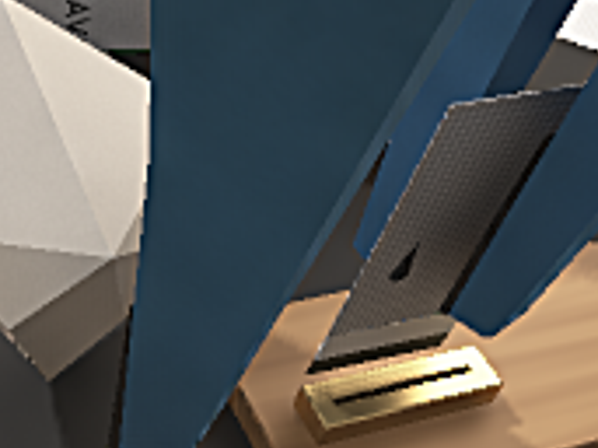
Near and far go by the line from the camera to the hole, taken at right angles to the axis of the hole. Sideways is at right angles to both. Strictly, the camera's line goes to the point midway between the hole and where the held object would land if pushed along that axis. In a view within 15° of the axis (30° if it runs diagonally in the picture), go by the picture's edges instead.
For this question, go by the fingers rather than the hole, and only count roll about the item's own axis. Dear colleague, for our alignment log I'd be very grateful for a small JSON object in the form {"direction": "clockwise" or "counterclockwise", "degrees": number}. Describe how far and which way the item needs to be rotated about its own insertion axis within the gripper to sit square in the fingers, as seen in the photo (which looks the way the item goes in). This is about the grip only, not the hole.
{"direction": "counterclockwise", "degrees": 26}
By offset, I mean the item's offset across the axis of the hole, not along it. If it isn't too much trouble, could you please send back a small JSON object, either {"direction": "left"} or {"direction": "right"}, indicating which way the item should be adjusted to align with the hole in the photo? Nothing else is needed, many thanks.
{"direction": "right"}
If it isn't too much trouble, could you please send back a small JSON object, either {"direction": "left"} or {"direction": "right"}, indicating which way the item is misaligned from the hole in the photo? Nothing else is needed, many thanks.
{"direction": "left"}
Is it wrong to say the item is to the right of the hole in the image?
Yes
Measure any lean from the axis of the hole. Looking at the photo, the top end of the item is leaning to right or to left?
right
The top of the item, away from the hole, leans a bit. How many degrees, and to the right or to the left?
4° to the right
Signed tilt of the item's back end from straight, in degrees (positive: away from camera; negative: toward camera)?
-3°
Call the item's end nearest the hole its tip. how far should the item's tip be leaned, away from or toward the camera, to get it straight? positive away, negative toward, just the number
-3°
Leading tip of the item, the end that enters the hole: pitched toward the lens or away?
Away
